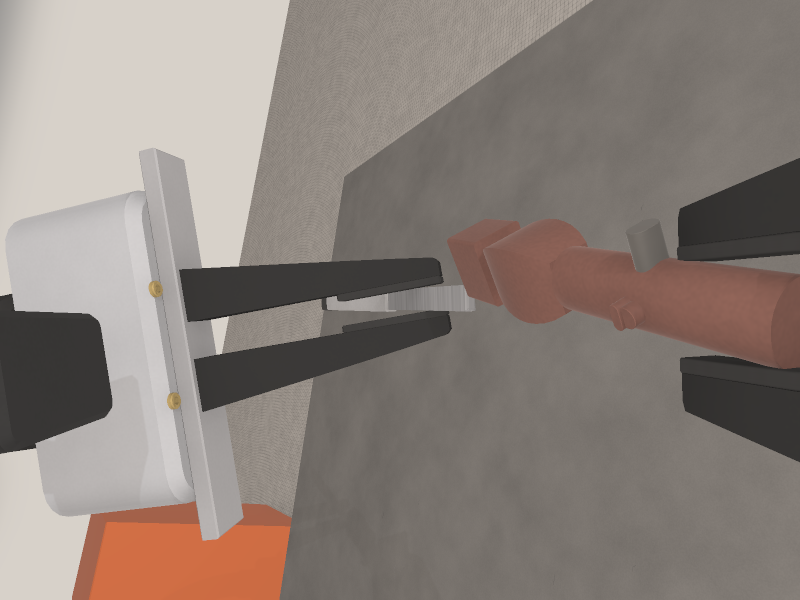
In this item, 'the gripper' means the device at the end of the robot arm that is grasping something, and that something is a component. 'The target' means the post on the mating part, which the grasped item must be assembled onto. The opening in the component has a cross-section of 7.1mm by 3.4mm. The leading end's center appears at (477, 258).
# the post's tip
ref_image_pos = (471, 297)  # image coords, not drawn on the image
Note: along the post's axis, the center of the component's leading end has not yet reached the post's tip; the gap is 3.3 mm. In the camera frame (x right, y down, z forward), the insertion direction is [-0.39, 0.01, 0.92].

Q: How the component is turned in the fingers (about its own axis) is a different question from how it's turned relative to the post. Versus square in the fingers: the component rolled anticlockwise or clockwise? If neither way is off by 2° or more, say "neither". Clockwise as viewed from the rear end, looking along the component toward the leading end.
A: Anticlockwise

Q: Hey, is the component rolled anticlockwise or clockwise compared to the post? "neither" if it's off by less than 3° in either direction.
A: Anticlockwise

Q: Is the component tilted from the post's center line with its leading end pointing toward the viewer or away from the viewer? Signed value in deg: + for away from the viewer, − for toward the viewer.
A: +1

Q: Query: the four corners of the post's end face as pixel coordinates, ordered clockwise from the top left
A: (466, 285), (475, 285), (476, 310), (467, 310)

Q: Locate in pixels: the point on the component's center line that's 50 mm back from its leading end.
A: (632, 290)

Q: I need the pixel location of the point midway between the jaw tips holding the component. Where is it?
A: (695, 309)

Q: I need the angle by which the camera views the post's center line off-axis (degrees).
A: 30°

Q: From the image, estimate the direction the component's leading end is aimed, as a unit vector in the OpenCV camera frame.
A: [-0.37, -0.17, 0.91]

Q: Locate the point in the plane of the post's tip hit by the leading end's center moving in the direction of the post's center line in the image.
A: (470, 259)

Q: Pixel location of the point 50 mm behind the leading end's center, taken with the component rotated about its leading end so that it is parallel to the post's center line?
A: (637, 234)

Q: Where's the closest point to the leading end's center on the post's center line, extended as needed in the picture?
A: (478, 297)

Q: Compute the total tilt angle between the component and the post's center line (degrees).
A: 10°
